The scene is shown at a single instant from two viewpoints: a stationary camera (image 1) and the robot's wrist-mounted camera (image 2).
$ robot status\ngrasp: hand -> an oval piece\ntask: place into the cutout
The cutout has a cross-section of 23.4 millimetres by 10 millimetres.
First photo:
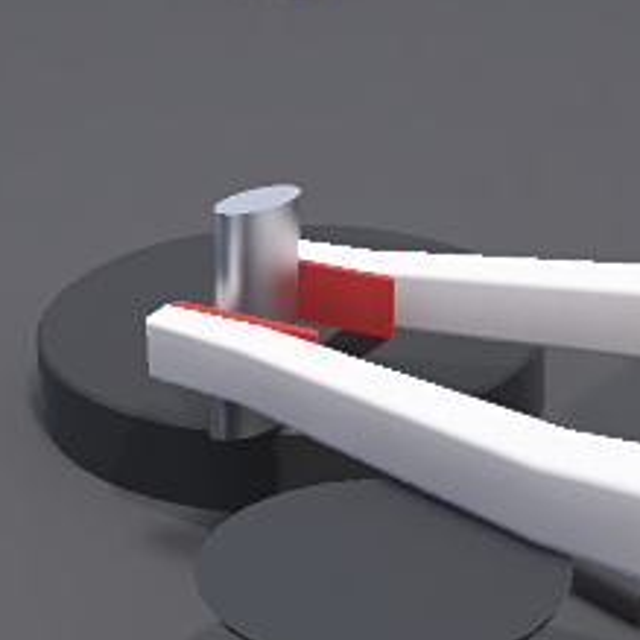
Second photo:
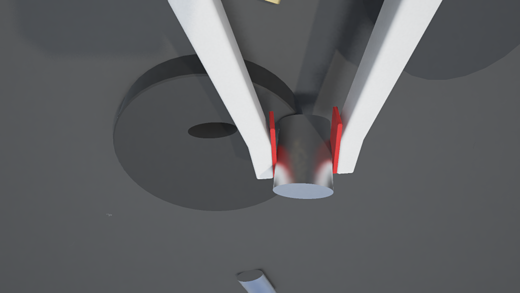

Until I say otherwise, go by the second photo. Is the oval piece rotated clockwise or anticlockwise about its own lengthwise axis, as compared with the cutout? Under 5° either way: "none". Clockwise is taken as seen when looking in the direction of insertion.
none

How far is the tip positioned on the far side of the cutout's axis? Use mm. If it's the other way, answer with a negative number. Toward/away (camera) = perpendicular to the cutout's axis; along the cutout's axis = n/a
-5.1

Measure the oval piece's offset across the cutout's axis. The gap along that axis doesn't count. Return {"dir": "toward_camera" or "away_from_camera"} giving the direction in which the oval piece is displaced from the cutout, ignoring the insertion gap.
{"dir": "toward_camera"}

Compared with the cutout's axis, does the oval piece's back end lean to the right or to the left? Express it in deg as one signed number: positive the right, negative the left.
-8

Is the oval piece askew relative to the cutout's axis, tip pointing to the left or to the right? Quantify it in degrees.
8° right

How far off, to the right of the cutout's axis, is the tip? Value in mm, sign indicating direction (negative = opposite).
42.3

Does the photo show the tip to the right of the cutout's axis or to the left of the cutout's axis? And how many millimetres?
42.3 mm right
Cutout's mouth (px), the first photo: (358, 339)
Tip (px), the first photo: (251, 421)
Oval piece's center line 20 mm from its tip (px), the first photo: (254, 309)
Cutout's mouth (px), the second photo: (212, 130)
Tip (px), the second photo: (304, 122)
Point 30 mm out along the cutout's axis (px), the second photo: (208, 180)
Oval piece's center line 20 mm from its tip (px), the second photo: (303, 154)
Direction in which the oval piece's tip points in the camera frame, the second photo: [0.10, -0.71, 0.70]
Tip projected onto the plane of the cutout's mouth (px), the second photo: (304, 118)
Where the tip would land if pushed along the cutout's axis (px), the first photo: (252, 434)

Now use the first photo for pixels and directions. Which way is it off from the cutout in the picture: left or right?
Left

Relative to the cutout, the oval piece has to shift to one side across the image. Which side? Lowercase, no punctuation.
right
